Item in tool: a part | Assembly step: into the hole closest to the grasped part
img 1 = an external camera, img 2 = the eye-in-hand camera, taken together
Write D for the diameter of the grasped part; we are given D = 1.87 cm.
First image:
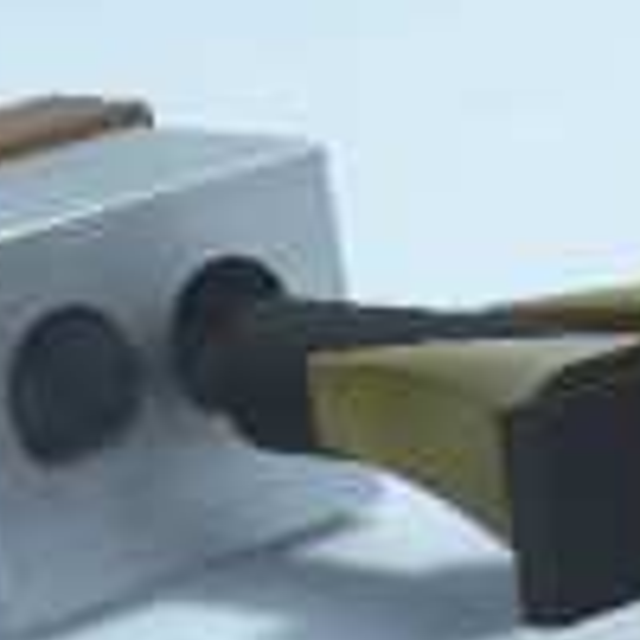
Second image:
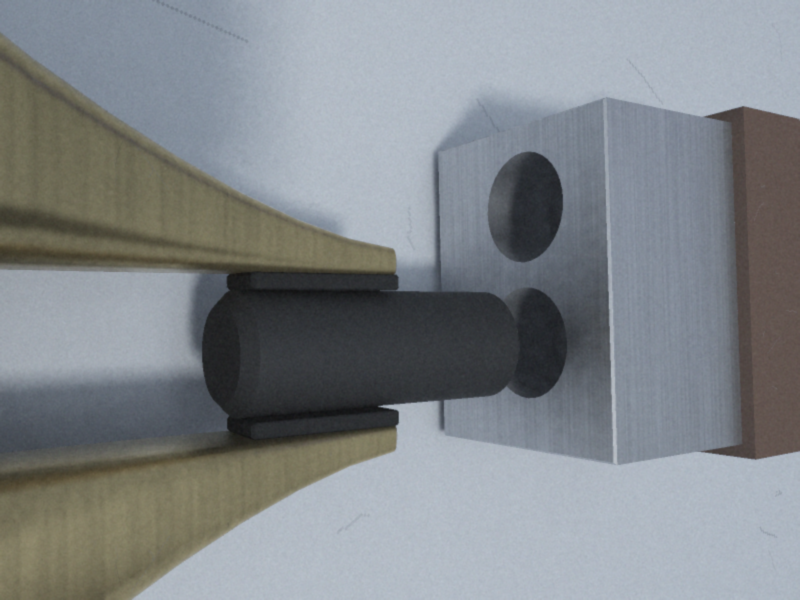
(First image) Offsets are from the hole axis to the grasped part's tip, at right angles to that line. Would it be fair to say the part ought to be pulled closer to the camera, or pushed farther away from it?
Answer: pulled

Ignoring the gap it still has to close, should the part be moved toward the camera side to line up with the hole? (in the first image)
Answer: Yes

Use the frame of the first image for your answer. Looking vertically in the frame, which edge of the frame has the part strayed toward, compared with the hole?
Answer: The bottom edge

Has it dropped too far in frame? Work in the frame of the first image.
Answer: Yes
